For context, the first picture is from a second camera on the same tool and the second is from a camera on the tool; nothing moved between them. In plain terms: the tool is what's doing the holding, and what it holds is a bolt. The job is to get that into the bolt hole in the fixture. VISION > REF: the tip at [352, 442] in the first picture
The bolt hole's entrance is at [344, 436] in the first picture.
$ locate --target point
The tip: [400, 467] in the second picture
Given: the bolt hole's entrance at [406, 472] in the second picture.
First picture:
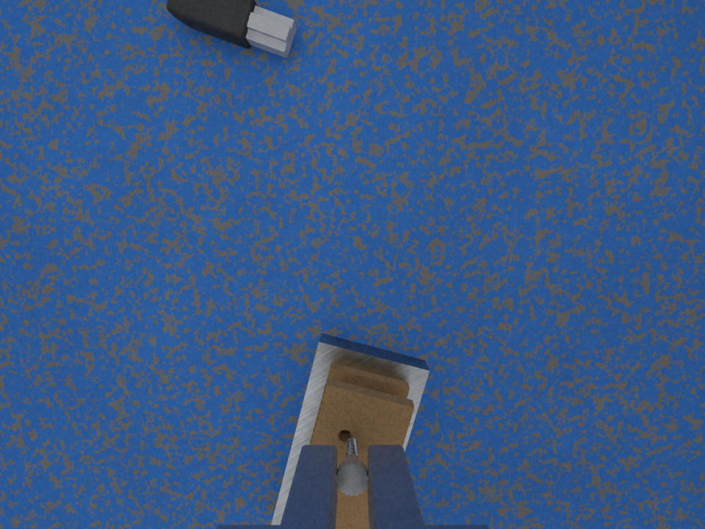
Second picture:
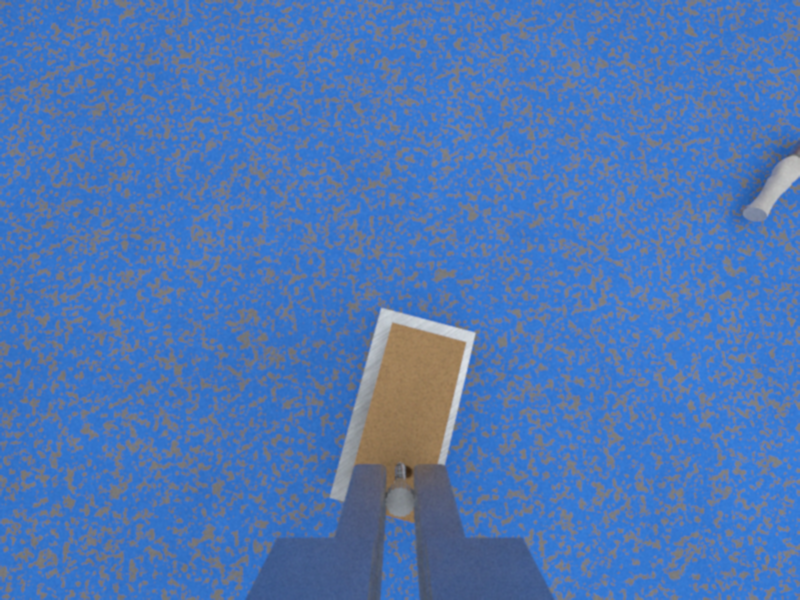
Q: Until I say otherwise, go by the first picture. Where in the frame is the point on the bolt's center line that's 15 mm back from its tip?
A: [352, 462]

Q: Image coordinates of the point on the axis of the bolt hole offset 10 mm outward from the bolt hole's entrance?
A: [343, 453]

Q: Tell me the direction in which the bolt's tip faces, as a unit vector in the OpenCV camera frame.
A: [0.00, 0.00, 1.00]

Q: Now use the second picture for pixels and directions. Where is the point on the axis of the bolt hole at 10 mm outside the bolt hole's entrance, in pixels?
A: [408, 480]

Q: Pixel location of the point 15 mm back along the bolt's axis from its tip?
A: [400, 486]

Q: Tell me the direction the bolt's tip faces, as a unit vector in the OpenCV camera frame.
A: [0.00, 0.00, 1.00]

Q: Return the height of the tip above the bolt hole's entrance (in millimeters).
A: 0.4

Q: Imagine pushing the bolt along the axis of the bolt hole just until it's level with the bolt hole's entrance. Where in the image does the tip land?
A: [400, 467]

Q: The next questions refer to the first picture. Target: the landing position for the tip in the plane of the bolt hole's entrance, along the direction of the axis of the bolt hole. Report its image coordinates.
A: [352, 442]

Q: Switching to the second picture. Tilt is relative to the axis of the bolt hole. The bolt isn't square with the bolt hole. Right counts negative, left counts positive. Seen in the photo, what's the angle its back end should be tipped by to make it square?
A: -2°

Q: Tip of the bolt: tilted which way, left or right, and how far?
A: 2° to the right

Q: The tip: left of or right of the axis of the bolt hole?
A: left

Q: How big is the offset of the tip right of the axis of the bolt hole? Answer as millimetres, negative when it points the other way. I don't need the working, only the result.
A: -2.3

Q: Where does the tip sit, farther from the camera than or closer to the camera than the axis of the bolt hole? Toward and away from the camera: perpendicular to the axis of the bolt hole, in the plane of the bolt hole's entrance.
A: closer

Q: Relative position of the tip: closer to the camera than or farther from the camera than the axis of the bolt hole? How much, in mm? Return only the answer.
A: 2.3 mm closer

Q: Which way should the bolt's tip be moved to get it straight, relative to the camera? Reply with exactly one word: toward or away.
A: away

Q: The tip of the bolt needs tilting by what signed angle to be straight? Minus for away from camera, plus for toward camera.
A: -8°

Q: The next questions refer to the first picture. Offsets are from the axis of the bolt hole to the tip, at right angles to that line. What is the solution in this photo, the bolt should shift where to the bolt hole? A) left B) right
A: A
